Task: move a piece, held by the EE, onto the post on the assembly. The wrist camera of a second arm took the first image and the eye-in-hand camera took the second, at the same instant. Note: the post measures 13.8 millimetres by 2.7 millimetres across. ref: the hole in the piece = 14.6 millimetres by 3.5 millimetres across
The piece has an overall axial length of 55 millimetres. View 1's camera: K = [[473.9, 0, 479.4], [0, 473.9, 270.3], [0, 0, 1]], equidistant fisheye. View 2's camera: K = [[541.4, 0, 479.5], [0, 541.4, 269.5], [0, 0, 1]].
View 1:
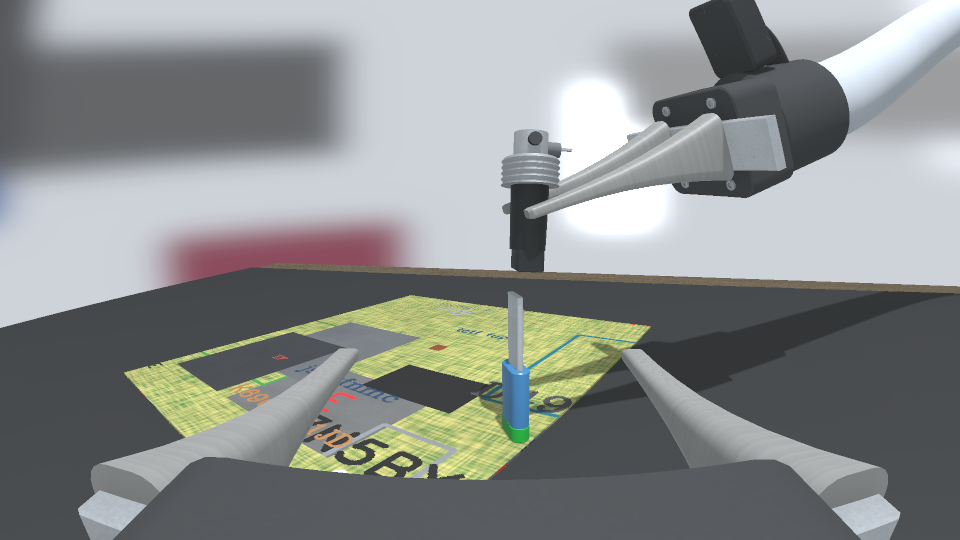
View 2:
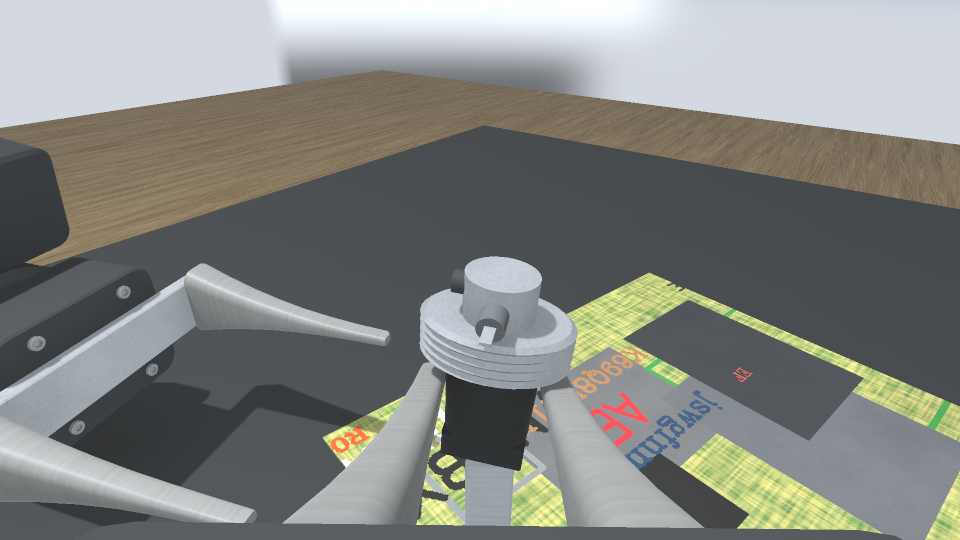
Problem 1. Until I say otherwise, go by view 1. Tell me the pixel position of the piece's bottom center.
(526, 269)
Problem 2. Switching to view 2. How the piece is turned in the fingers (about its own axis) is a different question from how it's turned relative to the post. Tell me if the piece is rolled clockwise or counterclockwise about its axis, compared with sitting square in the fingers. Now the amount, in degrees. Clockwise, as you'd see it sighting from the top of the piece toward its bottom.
11° clockwise
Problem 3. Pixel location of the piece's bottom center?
(483, 447)
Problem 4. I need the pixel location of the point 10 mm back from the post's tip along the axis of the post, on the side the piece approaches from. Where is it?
(490, 436)
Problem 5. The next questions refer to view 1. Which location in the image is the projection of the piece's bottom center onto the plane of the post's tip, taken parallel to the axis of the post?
(526, 294)
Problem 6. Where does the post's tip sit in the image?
(515, 294)
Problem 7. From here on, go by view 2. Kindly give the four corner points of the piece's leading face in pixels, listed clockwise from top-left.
(449, 424), (525, 441), (520, 472), (439, 453)
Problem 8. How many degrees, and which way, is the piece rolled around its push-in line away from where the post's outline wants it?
11° clockwise.
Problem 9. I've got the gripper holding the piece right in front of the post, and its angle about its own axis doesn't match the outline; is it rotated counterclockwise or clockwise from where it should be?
It's rotated 11° clockwise from where it should be.
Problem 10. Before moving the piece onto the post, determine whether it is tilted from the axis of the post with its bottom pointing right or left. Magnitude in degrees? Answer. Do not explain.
3° left
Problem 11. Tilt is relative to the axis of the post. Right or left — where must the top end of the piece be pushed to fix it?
It must be pushed to the left.
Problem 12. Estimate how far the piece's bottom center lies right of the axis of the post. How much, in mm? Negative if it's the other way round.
-1.8
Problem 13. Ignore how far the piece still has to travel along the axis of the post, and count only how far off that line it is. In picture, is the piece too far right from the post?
No
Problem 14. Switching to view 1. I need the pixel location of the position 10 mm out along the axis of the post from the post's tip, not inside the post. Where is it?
(515, 270)
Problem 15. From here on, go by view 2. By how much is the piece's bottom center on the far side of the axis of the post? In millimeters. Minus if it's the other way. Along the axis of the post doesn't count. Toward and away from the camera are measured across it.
-4.2
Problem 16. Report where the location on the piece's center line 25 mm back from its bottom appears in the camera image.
(491, 377)
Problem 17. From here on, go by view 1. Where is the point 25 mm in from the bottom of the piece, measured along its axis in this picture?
(529, 206)
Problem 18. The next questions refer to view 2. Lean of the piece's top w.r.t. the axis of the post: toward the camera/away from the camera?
Toward
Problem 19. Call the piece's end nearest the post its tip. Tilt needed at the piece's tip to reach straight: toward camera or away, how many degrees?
Toward, 4°
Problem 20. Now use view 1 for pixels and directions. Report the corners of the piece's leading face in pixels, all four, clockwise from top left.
(510, 267), (534, 268), (544, 272), (517, 271)
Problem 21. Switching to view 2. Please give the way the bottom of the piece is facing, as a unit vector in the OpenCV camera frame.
[-0.07, 0.84, 0.53]
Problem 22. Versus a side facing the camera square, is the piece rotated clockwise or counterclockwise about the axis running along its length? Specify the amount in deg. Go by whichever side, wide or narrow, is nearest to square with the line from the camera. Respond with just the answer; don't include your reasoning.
7° clockwise
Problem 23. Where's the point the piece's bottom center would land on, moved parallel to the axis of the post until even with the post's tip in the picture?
(483, 474)
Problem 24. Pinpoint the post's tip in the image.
(489, 462)
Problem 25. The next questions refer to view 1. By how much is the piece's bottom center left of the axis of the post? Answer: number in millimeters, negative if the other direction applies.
-4.5
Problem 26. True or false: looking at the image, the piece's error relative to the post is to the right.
True
